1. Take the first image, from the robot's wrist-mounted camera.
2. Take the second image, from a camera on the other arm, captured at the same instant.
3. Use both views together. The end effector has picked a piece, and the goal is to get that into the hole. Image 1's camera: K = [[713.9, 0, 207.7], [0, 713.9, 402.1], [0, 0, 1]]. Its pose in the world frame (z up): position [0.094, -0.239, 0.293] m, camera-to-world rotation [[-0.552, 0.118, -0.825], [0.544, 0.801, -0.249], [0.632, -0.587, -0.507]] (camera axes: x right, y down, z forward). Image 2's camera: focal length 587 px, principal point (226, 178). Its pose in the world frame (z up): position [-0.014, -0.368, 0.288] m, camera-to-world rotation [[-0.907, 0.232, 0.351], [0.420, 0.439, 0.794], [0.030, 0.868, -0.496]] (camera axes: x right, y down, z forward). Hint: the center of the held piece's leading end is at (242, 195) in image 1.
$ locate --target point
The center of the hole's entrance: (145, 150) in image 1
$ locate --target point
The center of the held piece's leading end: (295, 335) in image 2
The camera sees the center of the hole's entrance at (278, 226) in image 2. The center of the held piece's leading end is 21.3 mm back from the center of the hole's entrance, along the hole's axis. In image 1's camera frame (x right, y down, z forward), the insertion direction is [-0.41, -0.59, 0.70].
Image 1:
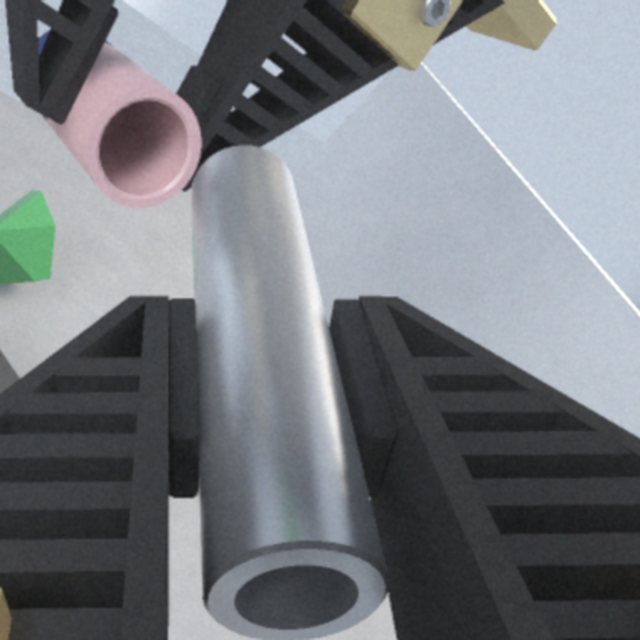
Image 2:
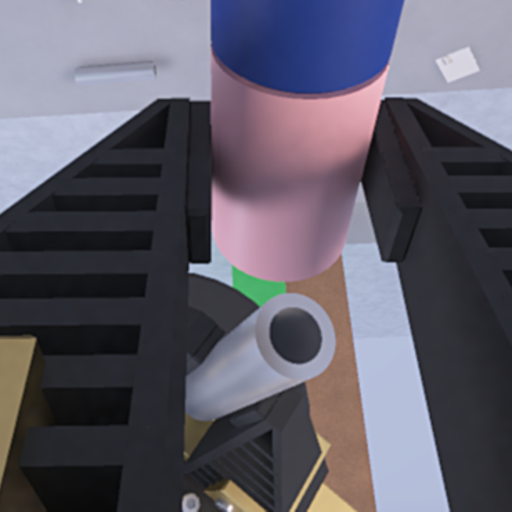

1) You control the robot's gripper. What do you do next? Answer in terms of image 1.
Tilt the piece's rear end 22° right and 4° up in the image, pivoting on its tip. Shift the piece 5 mm left and 1 mm down in the image. Then guide it straight in.
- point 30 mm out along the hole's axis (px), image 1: (233, 238)
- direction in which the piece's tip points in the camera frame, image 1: [-0.03, -0.70, 0.71]
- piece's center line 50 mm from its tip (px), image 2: (212, 386)
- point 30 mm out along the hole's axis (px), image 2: (265, 341)
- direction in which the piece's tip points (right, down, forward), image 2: [0.28, -0.46, -0.85]
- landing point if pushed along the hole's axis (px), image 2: (311, 248)
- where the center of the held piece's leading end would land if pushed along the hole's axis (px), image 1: (179, 139)
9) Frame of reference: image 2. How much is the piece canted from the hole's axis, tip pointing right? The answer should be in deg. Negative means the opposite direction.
18
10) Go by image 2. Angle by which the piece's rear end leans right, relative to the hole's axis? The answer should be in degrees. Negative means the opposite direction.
-18
